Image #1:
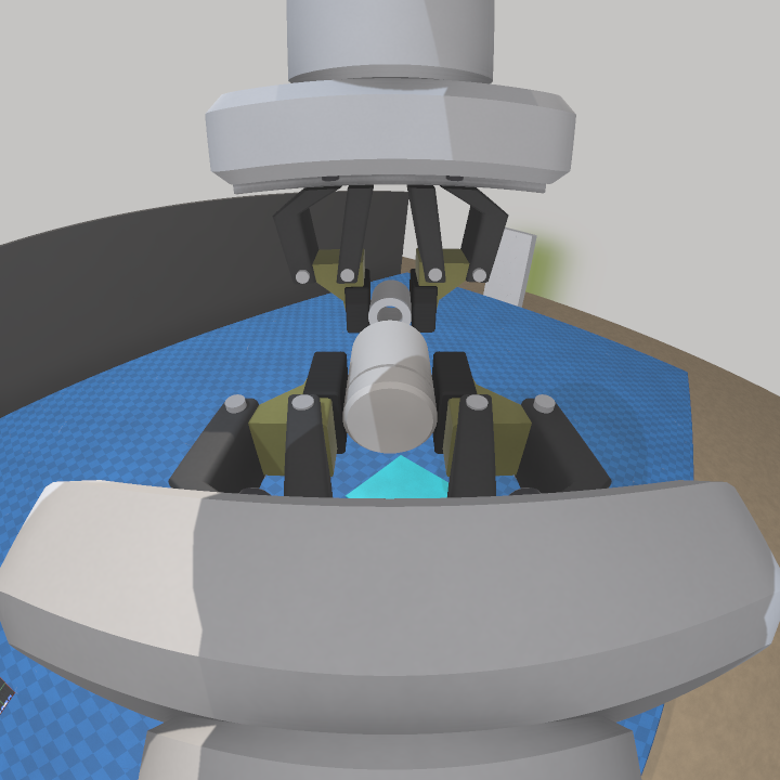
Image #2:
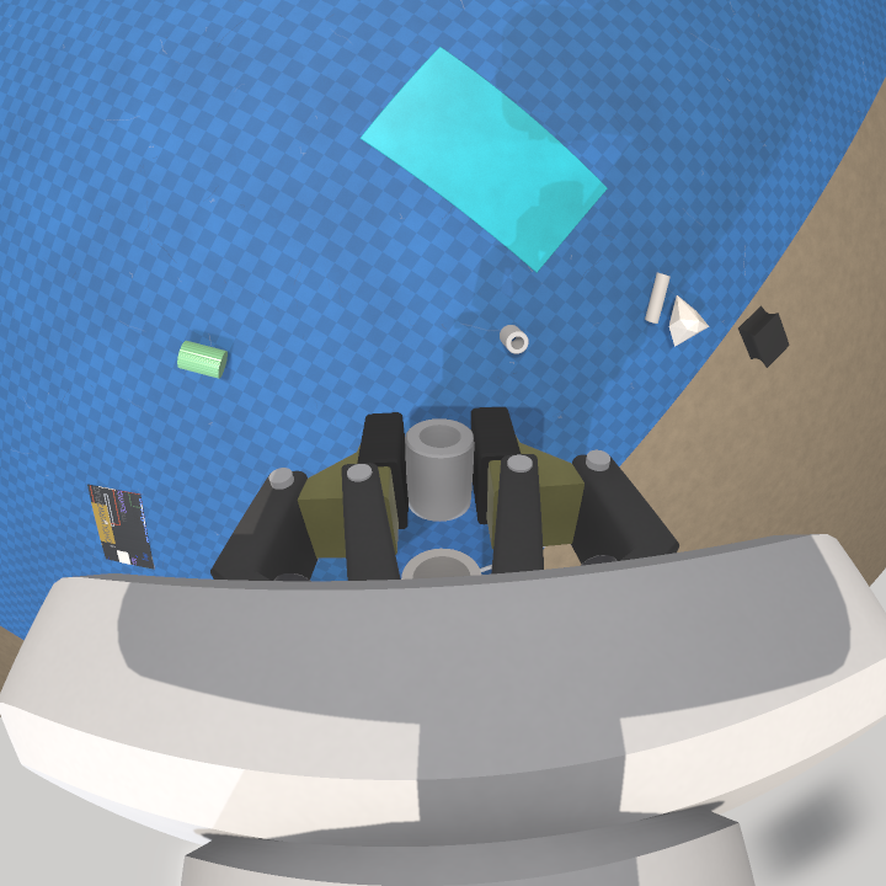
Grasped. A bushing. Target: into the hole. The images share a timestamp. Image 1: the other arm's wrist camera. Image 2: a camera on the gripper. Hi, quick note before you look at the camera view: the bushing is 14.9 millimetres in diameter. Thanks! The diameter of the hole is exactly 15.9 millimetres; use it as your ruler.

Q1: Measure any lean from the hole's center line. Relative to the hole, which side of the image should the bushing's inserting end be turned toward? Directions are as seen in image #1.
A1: Right
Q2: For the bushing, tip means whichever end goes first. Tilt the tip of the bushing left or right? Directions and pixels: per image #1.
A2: Right
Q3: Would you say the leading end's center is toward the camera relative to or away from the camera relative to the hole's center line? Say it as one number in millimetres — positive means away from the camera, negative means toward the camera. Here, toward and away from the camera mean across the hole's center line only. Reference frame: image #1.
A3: 1.9
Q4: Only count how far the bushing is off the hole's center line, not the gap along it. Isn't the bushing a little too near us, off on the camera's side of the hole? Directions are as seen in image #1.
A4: No
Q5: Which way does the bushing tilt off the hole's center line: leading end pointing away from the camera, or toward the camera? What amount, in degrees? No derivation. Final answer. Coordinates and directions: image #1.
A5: Toward, 0.8 degrees
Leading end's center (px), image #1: [389, 317]
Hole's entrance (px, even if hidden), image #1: [390, 354]
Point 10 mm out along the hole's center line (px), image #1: [390, 337]
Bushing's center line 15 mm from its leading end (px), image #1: [391, 300]
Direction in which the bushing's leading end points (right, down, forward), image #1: [-0.03, 0.59, -0.81]
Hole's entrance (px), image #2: [441, 578]
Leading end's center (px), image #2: [439, 499]
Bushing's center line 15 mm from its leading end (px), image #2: [439, 446]
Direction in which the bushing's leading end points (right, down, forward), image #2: [-0.02, 0.83, 0.56]
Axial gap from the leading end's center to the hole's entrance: 27.2 mm
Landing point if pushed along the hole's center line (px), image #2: [441, 572]
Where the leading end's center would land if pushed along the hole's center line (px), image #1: [389, 359]
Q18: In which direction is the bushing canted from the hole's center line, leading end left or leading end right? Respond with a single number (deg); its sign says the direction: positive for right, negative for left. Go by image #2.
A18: -1.9
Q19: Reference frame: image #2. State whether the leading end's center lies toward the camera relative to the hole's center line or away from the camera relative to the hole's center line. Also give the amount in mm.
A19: Away, 1.9 mm
